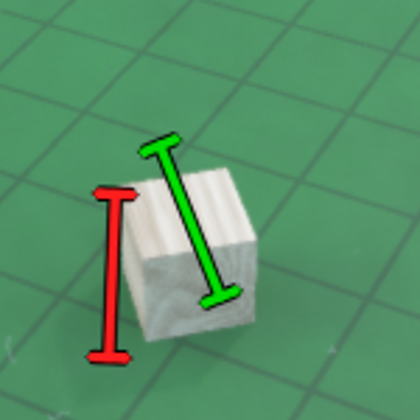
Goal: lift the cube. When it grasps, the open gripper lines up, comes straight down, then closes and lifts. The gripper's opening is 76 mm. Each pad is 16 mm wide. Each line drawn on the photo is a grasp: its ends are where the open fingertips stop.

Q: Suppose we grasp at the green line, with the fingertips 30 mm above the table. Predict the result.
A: It's held firmly, and lifts cleanly.
